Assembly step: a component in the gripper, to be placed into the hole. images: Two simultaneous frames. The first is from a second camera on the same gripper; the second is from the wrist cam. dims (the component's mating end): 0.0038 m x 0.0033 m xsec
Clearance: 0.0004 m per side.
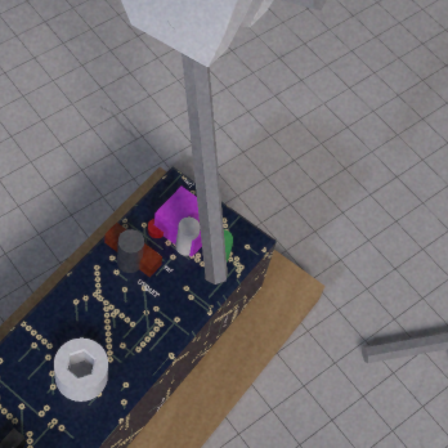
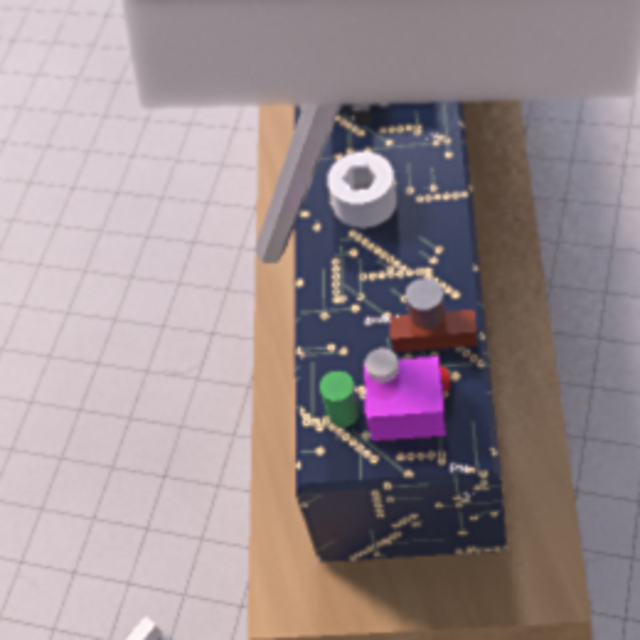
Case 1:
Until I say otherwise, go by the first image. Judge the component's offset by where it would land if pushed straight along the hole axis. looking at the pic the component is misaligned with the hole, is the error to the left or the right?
to the right
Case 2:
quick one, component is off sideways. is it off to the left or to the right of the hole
to the right
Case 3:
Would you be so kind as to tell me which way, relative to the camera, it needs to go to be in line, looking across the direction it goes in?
Toward the camera
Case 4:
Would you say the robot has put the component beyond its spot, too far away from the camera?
Yes
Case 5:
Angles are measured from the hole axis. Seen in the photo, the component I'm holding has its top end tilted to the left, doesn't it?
Yes
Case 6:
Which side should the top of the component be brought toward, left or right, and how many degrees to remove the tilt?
Right, 11°
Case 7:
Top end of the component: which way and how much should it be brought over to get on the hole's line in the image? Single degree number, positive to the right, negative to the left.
11°
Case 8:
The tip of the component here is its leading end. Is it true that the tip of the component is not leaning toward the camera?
No
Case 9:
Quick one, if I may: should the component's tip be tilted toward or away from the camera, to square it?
Away
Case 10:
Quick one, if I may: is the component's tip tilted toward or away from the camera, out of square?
Toward
